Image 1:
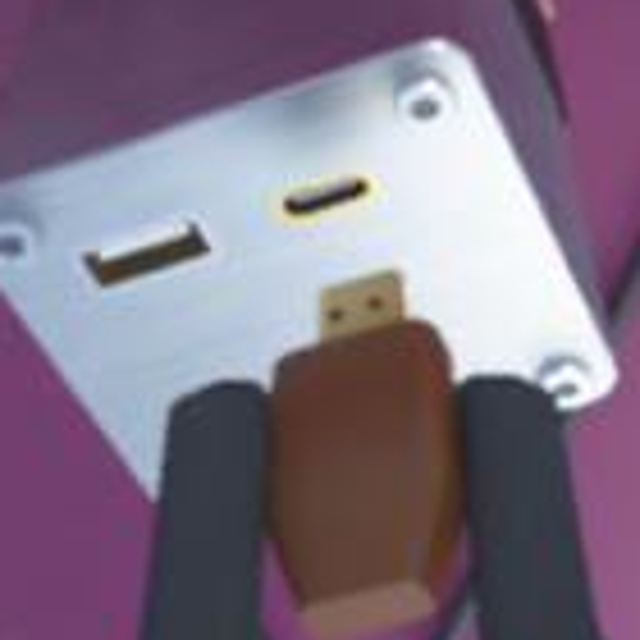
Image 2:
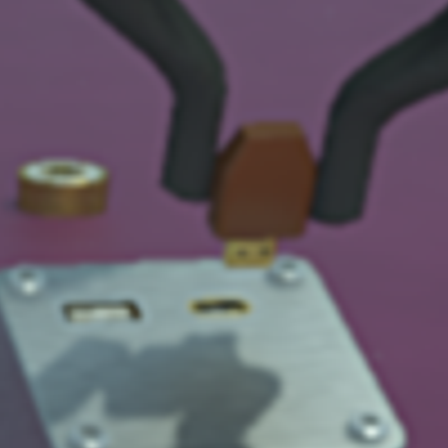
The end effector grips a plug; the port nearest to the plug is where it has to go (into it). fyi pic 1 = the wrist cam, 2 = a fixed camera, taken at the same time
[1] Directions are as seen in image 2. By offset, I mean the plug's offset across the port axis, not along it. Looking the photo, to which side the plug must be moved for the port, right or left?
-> Left
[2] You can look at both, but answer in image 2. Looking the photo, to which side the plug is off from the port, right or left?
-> Right
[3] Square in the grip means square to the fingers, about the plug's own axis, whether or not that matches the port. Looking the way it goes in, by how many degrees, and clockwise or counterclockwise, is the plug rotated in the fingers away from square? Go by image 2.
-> It's rotated 20° counterclockwise away from square.
